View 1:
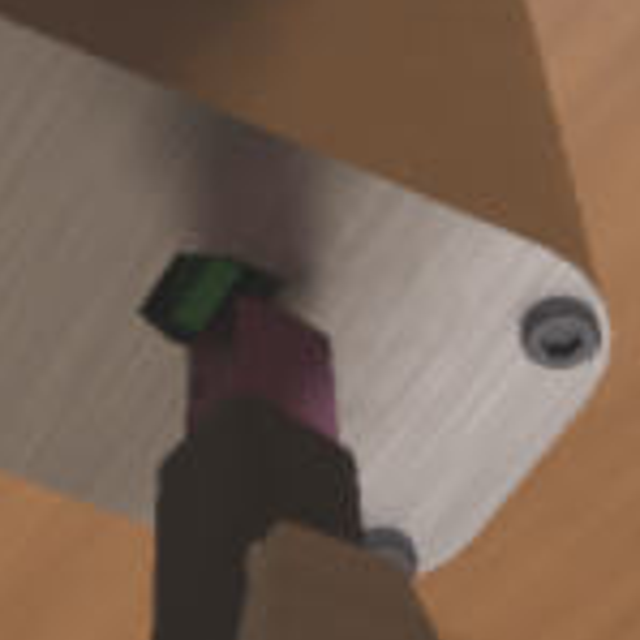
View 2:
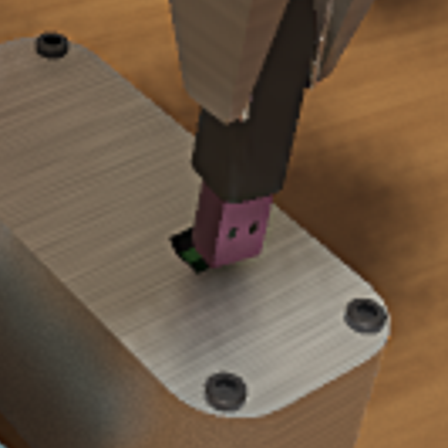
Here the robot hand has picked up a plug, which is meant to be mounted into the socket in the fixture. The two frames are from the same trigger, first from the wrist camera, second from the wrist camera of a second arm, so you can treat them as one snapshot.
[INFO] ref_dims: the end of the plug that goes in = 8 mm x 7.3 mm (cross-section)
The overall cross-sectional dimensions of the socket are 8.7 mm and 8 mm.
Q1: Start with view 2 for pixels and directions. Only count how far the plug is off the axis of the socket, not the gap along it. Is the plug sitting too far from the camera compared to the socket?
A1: No
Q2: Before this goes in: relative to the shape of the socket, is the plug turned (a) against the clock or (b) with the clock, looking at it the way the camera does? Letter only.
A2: b
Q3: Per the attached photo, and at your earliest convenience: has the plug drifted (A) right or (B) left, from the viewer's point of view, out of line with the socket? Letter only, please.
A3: A
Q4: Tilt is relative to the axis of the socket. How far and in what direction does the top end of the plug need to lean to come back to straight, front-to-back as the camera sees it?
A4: 4° toward the camera
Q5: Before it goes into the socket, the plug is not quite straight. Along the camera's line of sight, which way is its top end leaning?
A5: Away from the camera
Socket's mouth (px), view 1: (207, 302)
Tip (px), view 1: (253, 345)
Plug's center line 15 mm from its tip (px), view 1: (257, 499)
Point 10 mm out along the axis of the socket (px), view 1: (208, 405)
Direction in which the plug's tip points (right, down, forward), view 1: [0.00, -0.44, 0.90]
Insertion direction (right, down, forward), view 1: [0.00, -0.49, 0.87]
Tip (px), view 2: (222, 247)
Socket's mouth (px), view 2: (202, 246)
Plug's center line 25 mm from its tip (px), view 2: (252, 96)
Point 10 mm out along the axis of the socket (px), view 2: (212, 192)
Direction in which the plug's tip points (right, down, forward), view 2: [-0.11, 0.81, 0.58]
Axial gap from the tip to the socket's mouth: 3 mm
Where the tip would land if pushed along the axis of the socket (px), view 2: (219, 261)
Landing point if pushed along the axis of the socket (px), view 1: (252, 320)
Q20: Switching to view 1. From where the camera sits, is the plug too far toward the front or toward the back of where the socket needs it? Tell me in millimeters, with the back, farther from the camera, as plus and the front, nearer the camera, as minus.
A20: +2 mm
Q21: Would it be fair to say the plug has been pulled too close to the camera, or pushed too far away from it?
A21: pushed
